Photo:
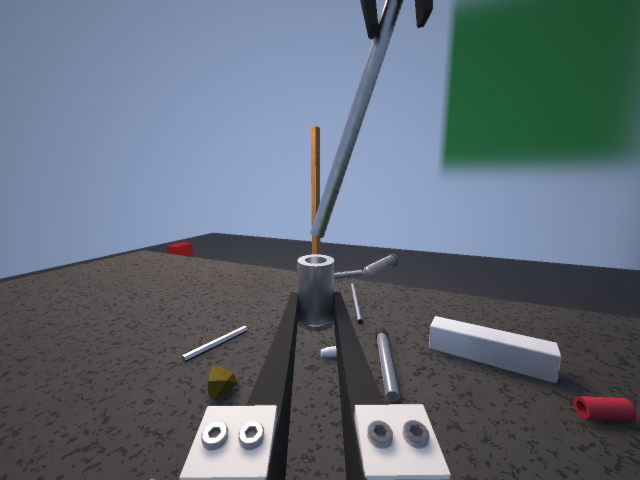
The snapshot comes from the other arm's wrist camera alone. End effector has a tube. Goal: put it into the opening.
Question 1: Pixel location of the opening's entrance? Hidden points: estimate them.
(315,260)
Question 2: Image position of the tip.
(316,235)
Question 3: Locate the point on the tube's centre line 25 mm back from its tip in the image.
(333,186)
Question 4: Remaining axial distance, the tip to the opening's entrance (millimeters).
13.2 mm
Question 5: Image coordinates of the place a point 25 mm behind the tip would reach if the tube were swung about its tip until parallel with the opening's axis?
(316,183)
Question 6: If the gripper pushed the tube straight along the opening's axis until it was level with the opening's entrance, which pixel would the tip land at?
(316,260)
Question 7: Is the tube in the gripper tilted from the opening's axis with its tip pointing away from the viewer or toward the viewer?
toward
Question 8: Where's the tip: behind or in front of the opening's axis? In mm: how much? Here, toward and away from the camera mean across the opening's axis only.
1.4 mm in front
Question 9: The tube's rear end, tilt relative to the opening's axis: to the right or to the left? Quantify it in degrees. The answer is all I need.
17.9° right
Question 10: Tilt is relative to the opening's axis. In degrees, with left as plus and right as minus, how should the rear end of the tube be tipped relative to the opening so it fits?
+17.9°
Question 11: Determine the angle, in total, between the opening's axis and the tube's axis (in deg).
18.0
